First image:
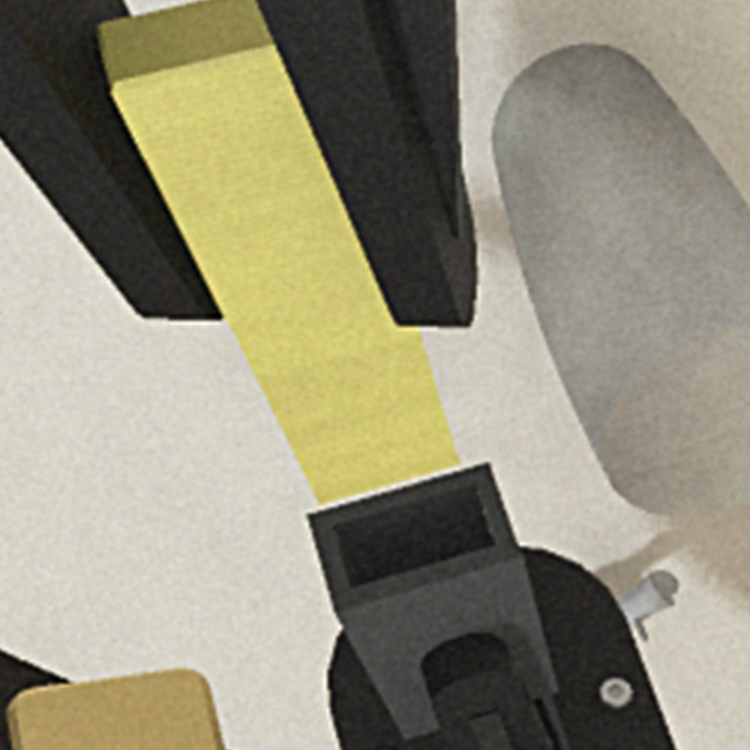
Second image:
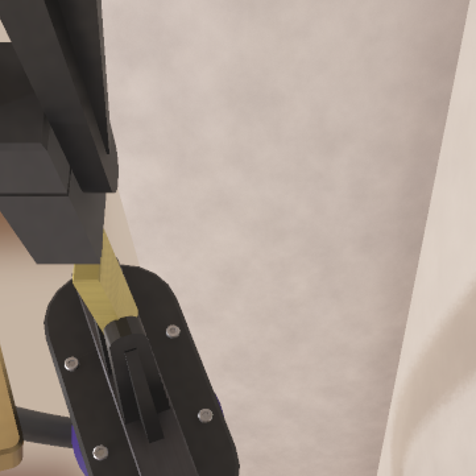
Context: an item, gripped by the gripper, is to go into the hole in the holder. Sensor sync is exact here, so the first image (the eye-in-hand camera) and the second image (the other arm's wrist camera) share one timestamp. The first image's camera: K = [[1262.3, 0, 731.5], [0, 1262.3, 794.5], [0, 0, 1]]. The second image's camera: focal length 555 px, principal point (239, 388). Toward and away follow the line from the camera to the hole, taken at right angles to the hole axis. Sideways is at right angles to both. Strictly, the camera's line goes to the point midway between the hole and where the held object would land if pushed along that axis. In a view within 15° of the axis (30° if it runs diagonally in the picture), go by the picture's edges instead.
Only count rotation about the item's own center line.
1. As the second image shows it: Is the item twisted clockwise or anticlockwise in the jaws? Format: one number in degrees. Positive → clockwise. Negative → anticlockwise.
21.5

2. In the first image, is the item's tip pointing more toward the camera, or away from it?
away
